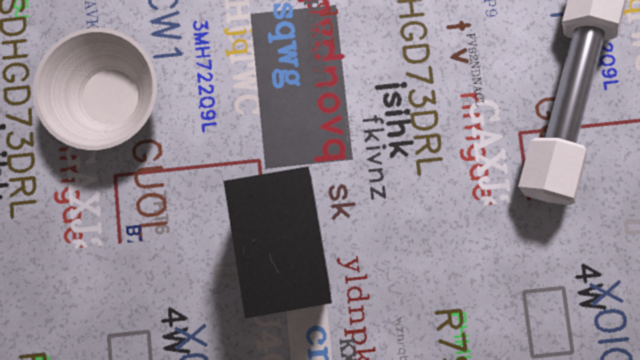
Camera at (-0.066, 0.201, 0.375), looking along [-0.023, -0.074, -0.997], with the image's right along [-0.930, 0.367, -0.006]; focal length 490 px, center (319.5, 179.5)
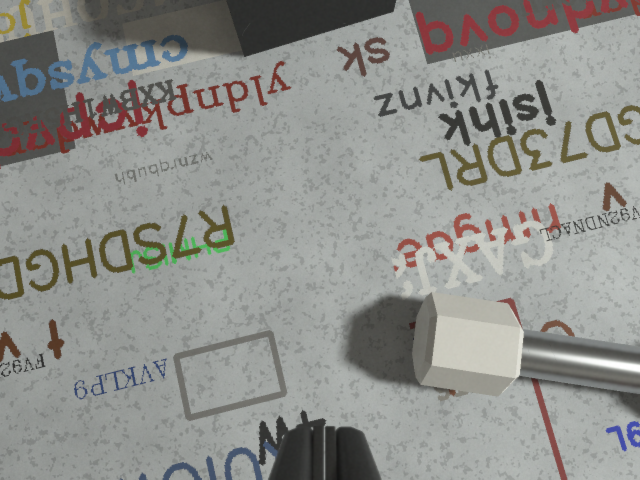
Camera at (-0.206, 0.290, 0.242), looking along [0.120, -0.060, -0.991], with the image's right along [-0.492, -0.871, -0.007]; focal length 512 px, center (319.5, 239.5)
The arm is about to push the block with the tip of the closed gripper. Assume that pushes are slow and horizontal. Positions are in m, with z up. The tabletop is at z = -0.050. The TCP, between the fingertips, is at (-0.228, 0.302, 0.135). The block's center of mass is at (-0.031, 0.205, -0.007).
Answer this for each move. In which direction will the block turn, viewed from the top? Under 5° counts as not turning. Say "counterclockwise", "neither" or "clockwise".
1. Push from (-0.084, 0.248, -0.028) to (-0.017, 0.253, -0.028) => clockwise
